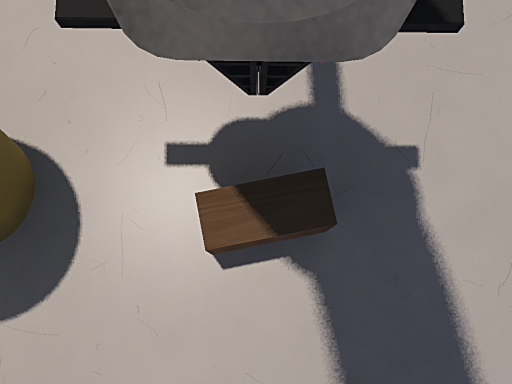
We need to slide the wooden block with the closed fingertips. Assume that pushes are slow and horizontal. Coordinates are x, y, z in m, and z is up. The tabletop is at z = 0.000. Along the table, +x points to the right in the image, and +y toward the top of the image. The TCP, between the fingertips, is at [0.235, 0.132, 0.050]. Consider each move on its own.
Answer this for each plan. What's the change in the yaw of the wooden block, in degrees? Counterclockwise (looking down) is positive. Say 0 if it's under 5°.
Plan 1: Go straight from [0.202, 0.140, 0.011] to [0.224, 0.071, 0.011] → 53
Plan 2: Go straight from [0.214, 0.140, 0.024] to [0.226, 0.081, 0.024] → 34
